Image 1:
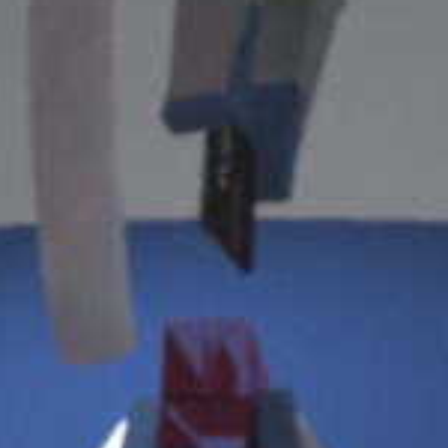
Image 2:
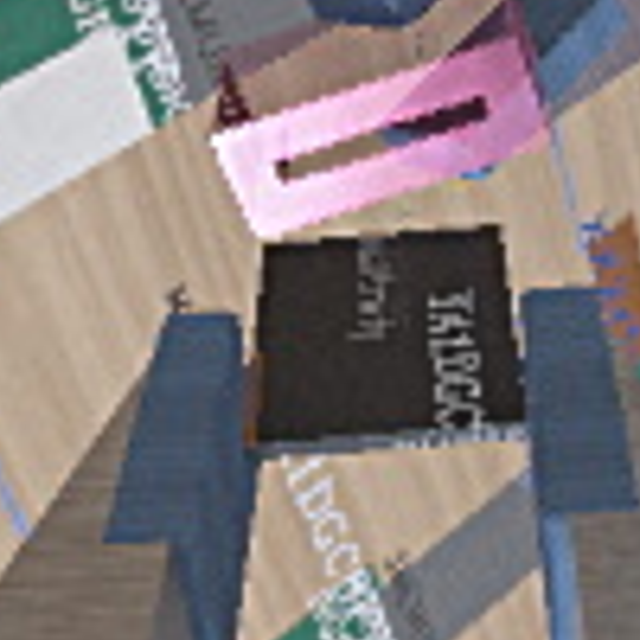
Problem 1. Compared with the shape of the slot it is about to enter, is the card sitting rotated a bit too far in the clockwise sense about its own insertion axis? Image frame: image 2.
Yes
